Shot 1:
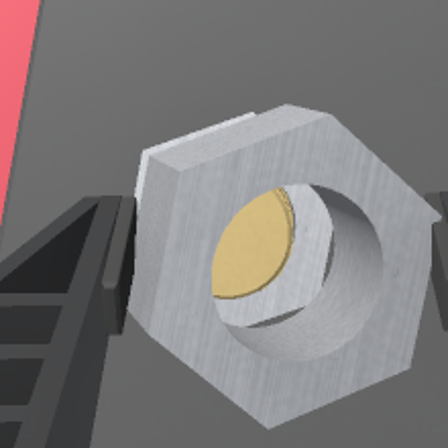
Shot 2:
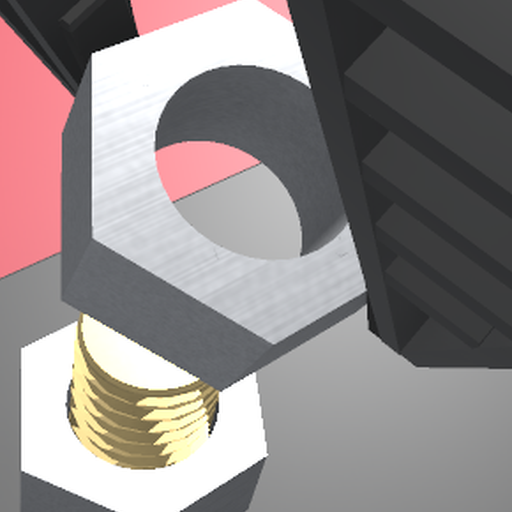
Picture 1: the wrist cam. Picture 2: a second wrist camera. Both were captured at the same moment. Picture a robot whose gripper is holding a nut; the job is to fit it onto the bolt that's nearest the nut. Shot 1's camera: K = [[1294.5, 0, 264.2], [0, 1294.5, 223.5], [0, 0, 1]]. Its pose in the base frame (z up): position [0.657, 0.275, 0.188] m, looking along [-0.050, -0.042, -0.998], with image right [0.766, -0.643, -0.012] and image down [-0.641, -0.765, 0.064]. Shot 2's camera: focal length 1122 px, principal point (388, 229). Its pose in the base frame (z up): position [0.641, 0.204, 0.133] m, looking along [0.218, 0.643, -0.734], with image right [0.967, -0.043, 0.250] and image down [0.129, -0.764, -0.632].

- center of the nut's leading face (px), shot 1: (257, 248)
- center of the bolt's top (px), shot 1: (226, 234)
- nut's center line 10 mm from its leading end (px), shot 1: (287, 266)
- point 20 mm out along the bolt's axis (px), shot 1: (218, 248)
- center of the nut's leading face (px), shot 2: (212, 226)
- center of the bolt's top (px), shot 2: (156, 327)
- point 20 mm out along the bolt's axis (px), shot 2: (179, 197)
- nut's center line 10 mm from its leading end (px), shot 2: (247, 178)
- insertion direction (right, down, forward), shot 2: [-0.25, 0.63, 0.73]
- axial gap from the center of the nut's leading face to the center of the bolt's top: 20 mm
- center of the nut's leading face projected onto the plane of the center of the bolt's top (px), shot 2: (185, 351)
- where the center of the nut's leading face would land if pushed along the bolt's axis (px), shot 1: (260, 234)
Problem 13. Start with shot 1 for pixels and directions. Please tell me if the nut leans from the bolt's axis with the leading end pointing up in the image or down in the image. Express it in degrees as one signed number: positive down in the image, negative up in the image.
-5
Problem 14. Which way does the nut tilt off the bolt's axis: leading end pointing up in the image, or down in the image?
up
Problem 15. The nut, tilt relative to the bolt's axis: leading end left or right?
left
